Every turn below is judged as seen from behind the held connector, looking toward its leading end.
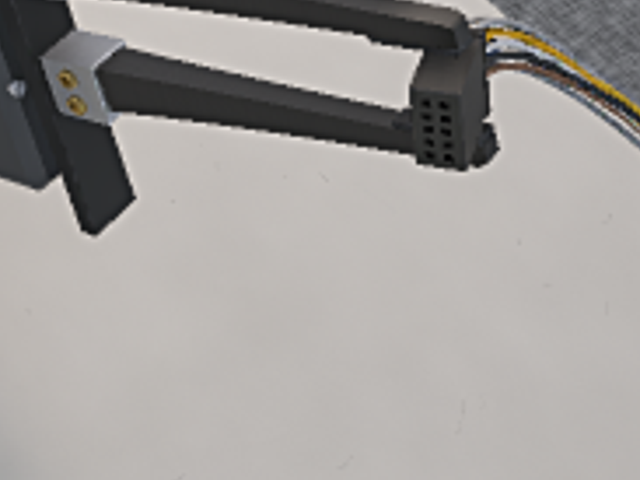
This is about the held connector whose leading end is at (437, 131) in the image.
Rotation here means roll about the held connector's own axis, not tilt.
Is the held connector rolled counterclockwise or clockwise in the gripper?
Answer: Counterclockwise

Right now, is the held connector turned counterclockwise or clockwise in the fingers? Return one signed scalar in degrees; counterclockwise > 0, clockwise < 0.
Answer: 7.5
